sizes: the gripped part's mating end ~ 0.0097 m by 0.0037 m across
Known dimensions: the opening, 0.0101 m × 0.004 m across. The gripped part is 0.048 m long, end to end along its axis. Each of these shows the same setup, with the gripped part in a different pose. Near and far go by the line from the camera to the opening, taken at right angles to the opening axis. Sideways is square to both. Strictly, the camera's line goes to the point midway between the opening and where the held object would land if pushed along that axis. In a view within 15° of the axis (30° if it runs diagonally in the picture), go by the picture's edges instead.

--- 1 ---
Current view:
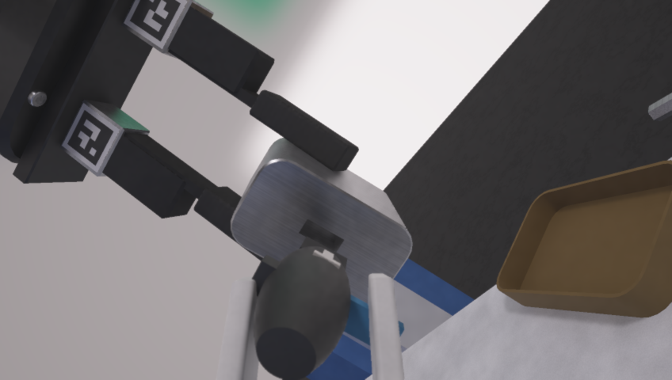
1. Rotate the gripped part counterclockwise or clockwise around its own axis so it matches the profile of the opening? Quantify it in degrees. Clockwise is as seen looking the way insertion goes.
clockwise, 3°

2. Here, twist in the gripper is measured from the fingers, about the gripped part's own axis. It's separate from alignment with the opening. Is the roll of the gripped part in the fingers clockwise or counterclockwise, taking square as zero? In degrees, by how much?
clockwise, 30°

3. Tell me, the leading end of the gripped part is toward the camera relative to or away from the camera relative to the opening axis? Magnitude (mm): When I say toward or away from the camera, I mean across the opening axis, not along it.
toward, 0.1 mm

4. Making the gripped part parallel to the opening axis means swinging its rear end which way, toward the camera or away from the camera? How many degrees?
away, 8°
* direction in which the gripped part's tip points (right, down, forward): [0.06, -0.11, 0.99]

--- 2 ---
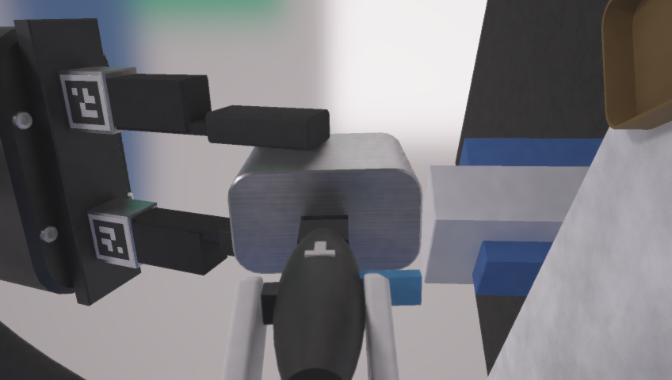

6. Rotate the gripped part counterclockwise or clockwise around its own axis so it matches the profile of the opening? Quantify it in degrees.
0°

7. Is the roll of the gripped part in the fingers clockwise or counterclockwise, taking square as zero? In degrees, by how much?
0°

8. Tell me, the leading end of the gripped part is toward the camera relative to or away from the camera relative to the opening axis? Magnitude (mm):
0.0 mm

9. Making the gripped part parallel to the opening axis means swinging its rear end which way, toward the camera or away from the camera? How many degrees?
0°
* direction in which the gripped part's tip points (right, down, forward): [0.00, -0.33, 0.94]

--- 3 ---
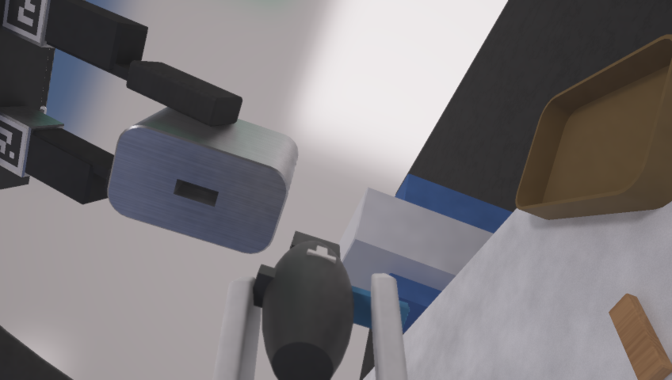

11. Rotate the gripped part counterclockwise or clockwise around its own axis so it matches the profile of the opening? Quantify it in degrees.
0°

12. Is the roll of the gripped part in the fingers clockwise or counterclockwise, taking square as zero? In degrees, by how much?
clockwise, 20°

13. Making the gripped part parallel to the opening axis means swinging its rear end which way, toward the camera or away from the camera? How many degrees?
away, 8°
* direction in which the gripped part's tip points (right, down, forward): [-0.01, -0.19, 0.98]

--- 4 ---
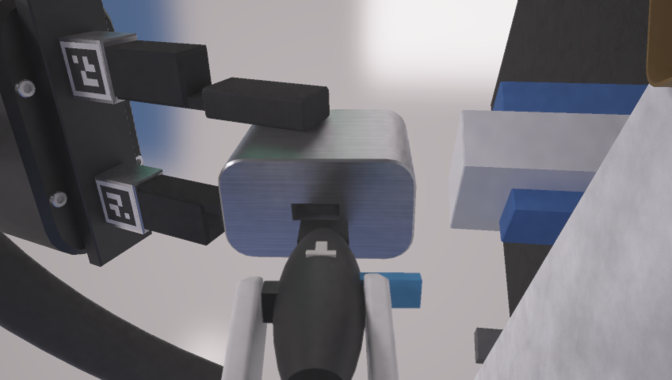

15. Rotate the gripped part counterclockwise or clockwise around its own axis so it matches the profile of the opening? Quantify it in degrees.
counterclockwise, 2°

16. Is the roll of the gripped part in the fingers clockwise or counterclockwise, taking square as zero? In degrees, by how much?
clockwise, 2°

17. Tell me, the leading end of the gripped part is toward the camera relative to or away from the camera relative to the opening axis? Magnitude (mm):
away, 2.4 mm

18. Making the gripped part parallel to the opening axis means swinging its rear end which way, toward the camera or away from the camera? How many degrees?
away, 7°
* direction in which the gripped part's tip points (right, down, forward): [0.00, -0.33, 0.94]

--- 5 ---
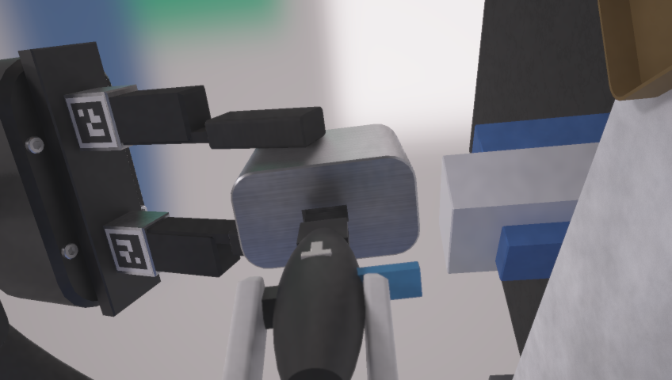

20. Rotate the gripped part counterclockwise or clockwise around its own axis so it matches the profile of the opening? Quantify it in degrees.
0°

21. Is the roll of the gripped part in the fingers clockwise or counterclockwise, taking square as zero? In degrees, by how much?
counterclockwise, 6°

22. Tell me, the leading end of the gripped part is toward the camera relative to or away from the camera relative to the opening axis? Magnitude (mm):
0.0 mm

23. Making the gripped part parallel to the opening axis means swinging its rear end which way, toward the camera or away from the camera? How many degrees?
0°
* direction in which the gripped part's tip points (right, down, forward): [0.00, -0.33, 0.94]

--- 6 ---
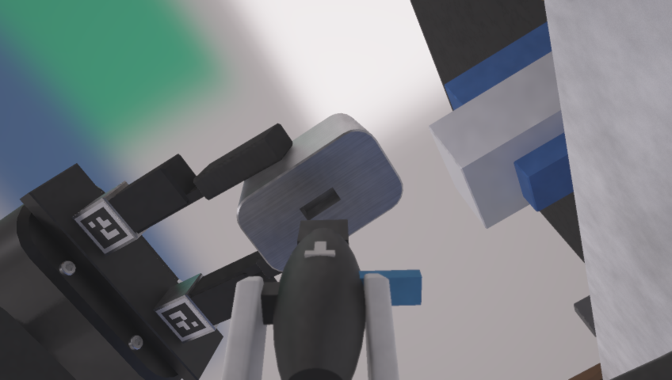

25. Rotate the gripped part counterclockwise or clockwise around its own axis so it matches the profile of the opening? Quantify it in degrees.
counterclockwise, 31°

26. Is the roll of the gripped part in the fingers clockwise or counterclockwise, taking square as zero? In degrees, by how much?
0°

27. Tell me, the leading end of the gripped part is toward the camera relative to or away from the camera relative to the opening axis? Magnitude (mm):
toward, 2.0 mm

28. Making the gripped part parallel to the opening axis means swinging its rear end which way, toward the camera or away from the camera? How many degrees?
toward, 2°
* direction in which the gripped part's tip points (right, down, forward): [0.00, -0.33, 0.94]

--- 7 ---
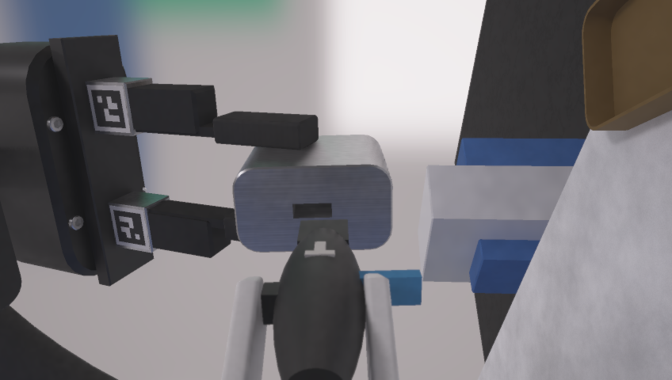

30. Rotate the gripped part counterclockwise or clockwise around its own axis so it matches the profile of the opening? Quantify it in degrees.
0°

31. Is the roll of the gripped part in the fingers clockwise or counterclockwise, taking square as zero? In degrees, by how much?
0°

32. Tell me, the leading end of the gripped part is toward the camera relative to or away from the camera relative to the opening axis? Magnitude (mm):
toward, 5.9 mm

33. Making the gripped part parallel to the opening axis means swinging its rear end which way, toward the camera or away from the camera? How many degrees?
0°
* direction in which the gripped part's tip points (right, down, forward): [0.00, -0.33, 0.94]

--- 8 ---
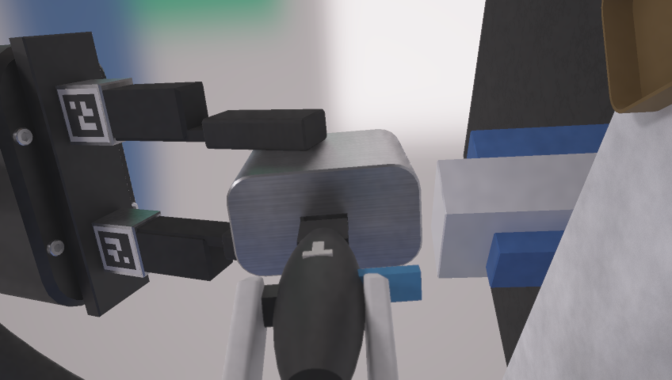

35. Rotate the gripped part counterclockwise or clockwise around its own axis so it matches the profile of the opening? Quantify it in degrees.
0°

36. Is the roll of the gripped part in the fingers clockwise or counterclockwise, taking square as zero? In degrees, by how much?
counterclockwise, 3°

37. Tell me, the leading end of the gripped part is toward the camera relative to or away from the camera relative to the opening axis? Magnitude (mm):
away, 0.1 mm

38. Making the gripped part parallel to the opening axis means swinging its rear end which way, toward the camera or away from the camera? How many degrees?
0°
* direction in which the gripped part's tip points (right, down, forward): [0.00, -0.33, 0.94]
